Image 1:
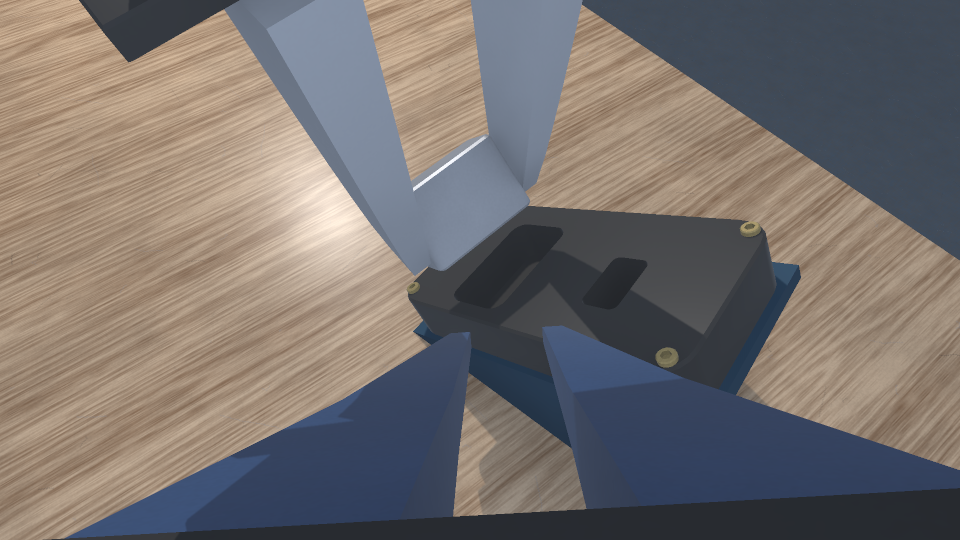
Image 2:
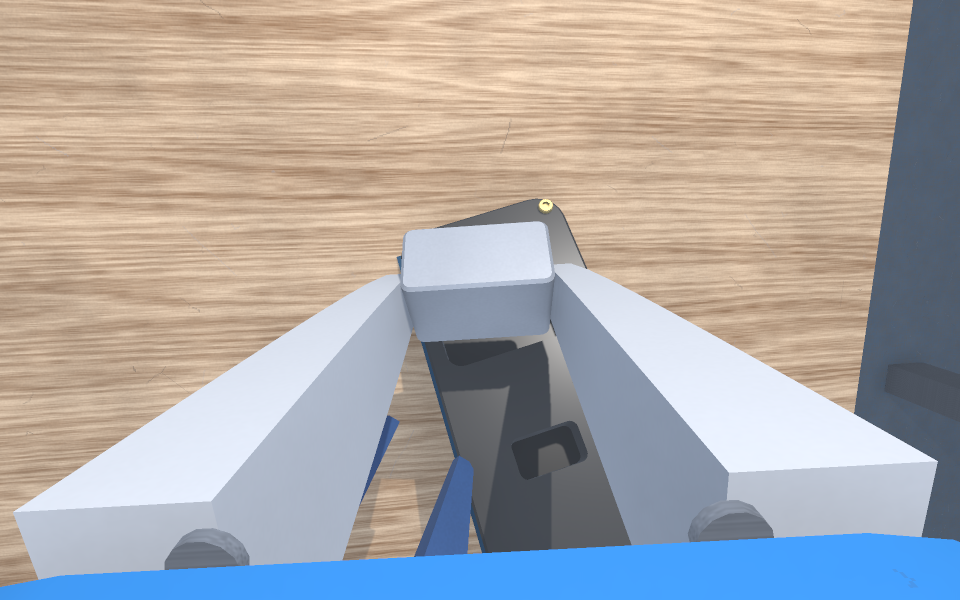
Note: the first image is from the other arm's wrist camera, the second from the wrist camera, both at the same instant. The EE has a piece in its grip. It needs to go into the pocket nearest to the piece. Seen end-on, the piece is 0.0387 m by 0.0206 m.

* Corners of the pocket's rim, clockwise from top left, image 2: (429,300), (549,263), (575,329), (450,370)
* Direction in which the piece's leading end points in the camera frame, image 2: [0.06, 0.56, 0.83]
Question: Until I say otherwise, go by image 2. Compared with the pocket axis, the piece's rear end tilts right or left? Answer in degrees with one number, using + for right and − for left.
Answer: -1
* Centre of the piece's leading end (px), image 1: (478,235)
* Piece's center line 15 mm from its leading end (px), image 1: (453,198)
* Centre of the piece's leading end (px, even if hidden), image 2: (481,310)
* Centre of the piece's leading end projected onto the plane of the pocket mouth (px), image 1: (501,277)
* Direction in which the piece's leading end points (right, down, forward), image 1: [0.54, 0.79, 0.30]
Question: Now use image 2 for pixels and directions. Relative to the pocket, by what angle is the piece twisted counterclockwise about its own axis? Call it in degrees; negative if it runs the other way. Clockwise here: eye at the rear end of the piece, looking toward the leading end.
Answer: -15
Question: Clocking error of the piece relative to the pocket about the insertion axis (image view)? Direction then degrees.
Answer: CW 15 deg
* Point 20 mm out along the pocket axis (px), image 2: (501,294)
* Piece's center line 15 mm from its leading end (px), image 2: (478,280)
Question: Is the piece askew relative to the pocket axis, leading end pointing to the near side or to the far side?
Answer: Near side
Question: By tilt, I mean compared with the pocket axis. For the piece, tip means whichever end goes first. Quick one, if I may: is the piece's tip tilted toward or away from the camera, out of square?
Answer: Toward
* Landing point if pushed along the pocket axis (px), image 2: (483,328)
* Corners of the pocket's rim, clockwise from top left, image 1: (518,223), (568,228), (496,311), (448,298)
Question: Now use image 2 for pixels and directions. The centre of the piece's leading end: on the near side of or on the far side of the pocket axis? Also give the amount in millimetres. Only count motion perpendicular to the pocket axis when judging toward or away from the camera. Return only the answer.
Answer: 4.5 mm to the near side
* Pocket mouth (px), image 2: (501,315)
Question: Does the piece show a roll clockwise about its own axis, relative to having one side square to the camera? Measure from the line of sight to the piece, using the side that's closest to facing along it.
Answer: Yes
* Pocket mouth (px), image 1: (508,263)
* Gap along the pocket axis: 19.4 mm
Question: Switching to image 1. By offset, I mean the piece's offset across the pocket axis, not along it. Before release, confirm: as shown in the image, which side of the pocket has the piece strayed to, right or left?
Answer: Left
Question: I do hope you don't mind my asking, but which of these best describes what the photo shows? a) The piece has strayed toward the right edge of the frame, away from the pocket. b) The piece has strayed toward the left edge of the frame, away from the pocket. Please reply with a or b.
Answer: b
